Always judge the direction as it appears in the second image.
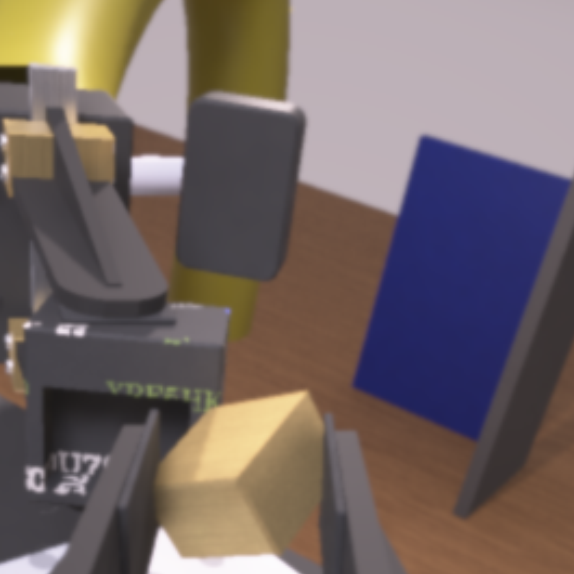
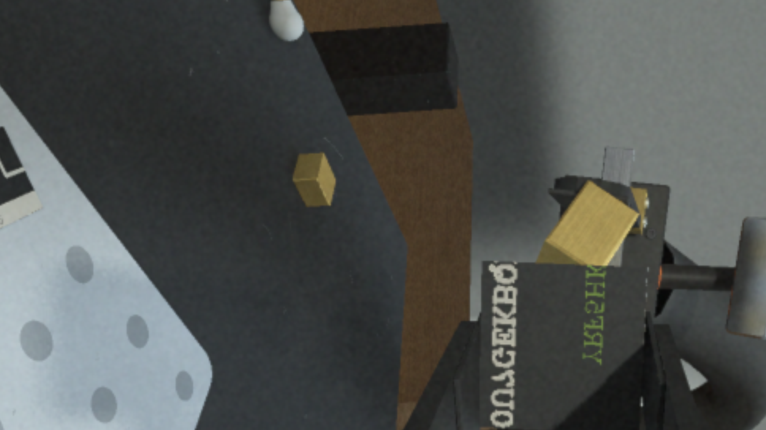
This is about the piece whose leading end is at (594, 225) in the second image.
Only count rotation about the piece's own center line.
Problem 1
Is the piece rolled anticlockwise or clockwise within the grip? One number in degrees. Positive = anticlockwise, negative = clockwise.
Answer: -30
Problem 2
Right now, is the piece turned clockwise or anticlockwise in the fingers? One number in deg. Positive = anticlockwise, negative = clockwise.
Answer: -30
